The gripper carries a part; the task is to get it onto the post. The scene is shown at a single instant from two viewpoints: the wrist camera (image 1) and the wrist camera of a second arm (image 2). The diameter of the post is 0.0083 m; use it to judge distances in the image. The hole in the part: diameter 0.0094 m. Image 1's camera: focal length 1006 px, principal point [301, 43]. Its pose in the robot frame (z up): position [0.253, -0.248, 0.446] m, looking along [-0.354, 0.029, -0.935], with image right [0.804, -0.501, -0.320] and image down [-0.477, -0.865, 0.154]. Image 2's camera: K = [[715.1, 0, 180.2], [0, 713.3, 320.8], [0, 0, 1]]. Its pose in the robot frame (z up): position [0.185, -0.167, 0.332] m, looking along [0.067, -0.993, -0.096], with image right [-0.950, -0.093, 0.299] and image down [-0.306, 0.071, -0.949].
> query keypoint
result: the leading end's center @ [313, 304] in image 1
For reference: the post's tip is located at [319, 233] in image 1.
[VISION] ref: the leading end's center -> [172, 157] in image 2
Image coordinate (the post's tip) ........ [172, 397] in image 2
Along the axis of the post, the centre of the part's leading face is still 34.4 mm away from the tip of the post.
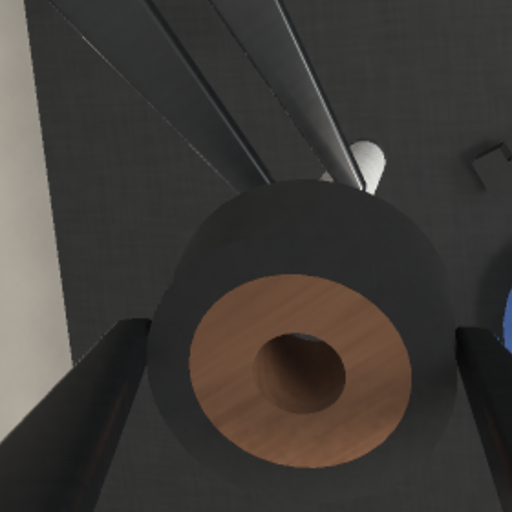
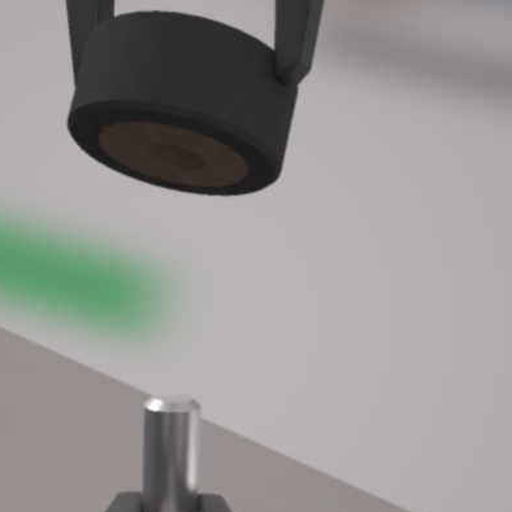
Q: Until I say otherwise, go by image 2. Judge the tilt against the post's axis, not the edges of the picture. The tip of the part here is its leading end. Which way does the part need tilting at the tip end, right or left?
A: Right
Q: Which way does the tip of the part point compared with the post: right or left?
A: Left
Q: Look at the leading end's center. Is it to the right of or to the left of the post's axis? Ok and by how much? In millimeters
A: Left, 0.9 mm
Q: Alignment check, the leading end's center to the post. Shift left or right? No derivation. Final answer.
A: Right
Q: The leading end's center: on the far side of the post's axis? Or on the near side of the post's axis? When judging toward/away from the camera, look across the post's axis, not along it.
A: Far side
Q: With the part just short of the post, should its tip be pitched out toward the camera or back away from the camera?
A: Back away from the camera
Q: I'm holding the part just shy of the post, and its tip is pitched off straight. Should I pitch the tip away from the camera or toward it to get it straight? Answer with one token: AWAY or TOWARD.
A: AWAY
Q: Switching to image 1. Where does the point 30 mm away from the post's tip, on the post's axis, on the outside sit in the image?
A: [292, 274]
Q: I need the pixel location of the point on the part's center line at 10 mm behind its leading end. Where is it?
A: [302, 356]
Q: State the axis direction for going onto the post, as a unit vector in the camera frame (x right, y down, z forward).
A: [0.12, 0.03, 0.99]
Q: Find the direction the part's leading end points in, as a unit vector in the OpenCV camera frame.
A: [0.12, -0.29, 0.95]
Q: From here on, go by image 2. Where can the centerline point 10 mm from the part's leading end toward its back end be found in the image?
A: [187, 93]
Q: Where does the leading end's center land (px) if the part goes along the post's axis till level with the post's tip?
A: [166, 391]
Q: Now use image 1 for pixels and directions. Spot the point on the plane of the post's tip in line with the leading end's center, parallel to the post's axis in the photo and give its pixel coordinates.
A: [338, 249]
